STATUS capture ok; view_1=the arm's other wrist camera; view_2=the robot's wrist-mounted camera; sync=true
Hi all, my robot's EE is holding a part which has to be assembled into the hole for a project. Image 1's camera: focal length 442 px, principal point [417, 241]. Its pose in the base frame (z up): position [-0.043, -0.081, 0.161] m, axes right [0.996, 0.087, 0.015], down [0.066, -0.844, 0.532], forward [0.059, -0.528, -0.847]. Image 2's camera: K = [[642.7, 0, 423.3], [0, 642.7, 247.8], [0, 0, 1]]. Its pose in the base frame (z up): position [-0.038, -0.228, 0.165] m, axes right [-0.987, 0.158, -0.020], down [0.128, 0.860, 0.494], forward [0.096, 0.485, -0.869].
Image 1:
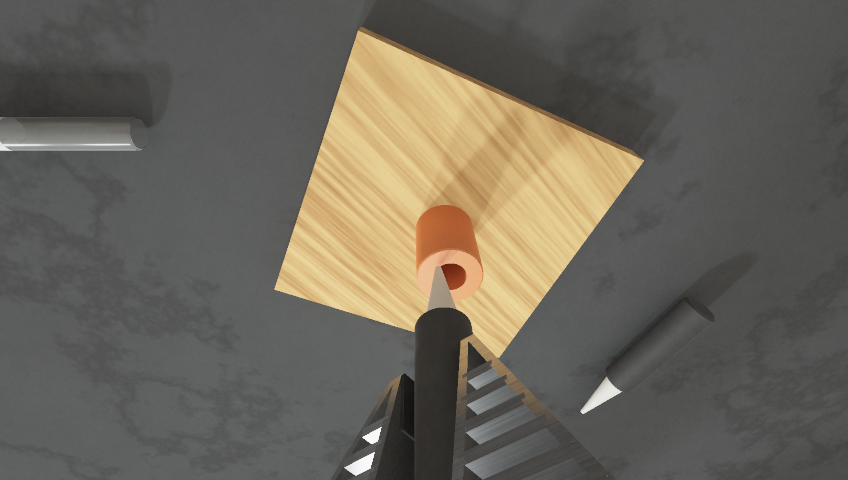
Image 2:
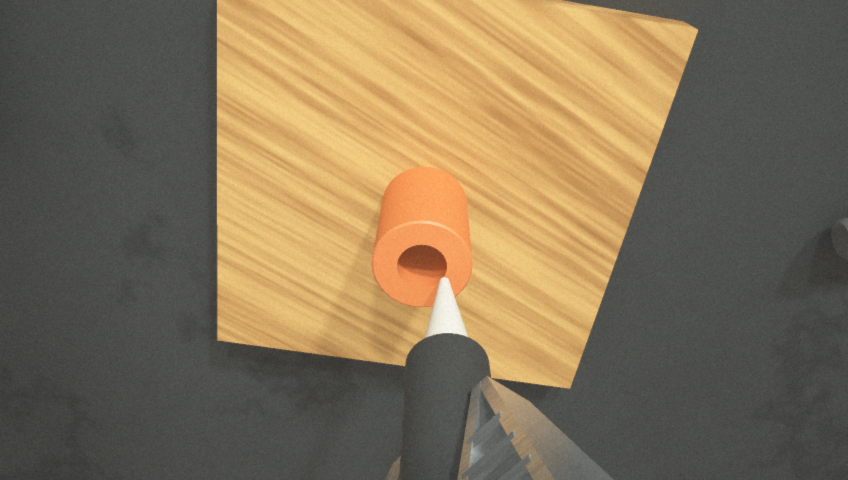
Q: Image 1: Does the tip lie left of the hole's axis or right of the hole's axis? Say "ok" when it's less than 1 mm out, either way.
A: Left
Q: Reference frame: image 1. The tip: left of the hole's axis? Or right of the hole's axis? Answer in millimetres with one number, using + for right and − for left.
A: -3.3
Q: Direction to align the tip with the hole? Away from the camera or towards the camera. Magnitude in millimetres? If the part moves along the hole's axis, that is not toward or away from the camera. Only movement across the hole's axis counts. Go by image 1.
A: Away, 4.4 mm
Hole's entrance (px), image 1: [450, 277]
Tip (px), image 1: [438, 268]
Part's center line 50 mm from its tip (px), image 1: [449, 408]
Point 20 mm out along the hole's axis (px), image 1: [455, 321]
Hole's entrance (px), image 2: [421, 266]
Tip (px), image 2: [444, 281]
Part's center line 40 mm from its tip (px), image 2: [449, 425]
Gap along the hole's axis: 1.0 mm
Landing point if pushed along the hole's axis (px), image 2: [444, 278]
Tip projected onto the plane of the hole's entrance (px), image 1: [438, 266]
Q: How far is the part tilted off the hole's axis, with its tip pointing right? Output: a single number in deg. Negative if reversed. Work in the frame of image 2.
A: -1
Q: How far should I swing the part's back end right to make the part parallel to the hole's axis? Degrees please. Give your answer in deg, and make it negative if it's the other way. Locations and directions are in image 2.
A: -1
